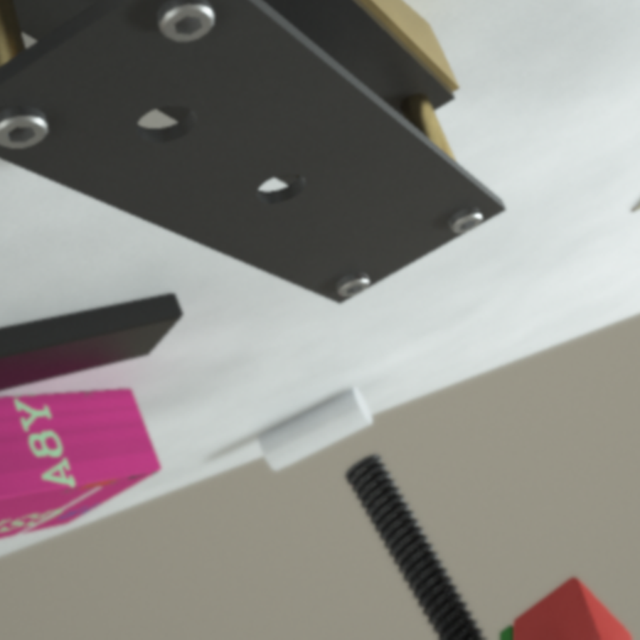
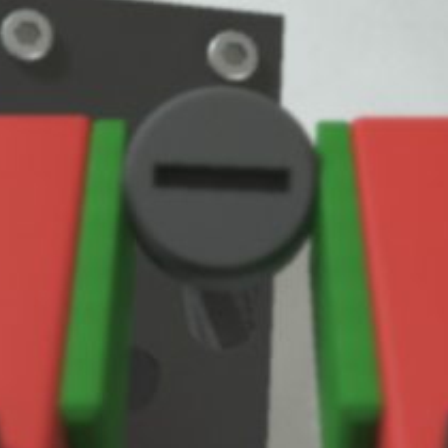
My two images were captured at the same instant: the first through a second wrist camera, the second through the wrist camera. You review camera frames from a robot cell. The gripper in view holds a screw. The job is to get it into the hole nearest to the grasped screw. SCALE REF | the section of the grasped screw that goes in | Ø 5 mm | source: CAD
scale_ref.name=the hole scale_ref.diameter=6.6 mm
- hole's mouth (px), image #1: (281, 189)
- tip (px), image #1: (361, 465)
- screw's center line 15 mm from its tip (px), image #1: (426, 576)
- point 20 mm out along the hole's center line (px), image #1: (329, 322)
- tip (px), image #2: (221, 318)
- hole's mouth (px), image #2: (128, 379)
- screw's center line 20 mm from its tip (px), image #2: (221, 255)
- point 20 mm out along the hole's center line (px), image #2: (153, 358)
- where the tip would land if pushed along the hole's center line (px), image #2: (157, 368)
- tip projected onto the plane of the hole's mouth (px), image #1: (269, 202)
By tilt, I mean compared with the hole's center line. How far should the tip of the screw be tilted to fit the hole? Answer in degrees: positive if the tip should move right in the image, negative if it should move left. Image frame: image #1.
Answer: +10°
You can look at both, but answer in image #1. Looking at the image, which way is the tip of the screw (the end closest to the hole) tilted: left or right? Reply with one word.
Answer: left
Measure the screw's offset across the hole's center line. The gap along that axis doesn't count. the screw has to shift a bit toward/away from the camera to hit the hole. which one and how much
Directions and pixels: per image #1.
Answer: toward, 2.2 mm
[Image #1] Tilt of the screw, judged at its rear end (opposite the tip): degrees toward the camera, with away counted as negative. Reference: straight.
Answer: 2°
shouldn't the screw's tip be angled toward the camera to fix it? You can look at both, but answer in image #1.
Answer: yes
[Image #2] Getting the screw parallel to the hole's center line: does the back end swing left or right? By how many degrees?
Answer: 10° right
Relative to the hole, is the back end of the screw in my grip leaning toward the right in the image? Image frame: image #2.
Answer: No
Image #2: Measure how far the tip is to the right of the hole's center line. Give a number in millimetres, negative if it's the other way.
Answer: 2.8
